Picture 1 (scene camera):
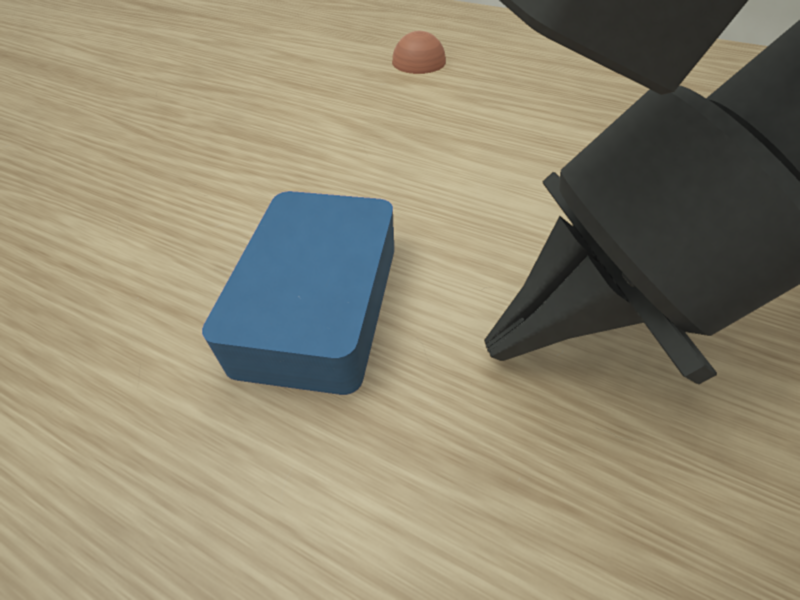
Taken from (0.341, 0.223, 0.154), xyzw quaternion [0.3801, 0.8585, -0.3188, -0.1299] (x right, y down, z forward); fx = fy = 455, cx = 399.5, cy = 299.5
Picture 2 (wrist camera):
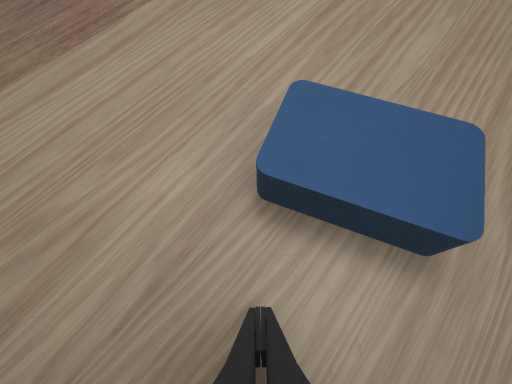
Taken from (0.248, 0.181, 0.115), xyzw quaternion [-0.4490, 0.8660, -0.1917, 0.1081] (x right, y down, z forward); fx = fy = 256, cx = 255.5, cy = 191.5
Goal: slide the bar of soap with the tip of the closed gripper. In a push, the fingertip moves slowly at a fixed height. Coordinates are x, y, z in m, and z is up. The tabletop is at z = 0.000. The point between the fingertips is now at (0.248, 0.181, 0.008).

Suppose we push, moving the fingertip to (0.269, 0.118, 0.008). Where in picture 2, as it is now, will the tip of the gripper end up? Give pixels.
(344, 186)

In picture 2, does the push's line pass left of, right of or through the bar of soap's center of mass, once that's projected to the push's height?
Through it

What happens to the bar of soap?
It slides along with almost no turn.

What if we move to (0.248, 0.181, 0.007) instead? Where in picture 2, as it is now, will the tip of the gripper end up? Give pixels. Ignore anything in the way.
(260, 314)

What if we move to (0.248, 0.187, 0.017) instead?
(245, 325)
